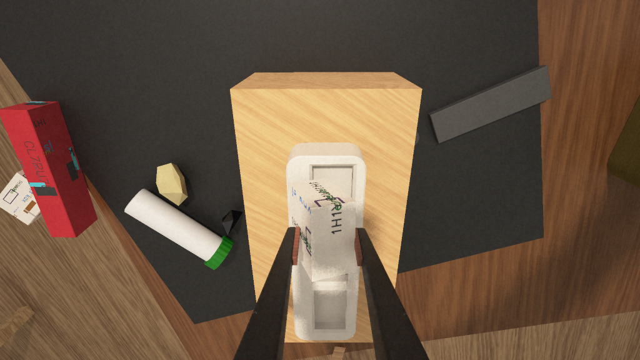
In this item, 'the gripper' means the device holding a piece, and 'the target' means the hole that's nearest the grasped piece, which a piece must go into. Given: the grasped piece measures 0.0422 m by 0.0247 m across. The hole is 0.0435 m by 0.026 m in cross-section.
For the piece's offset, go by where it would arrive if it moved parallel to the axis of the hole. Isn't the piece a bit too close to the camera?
No
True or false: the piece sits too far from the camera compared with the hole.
True
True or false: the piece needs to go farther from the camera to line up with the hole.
False
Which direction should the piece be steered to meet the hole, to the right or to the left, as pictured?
It should be steered to the right.
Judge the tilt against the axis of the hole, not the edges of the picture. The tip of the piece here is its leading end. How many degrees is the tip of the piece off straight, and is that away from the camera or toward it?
7°, away from the camera
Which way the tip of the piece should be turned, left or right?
It should be turned to the right.
